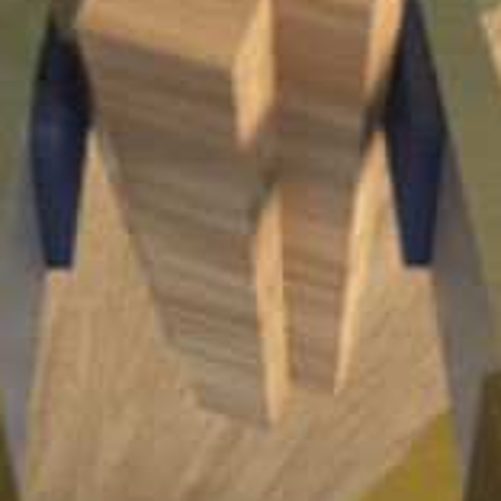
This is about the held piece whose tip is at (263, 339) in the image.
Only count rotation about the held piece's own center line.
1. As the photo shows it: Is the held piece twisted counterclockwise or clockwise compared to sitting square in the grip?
clockwise
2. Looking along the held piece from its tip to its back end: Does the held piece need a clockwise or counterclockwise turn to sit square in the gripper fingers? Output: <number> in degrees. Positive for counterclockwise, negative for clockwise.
-19.5
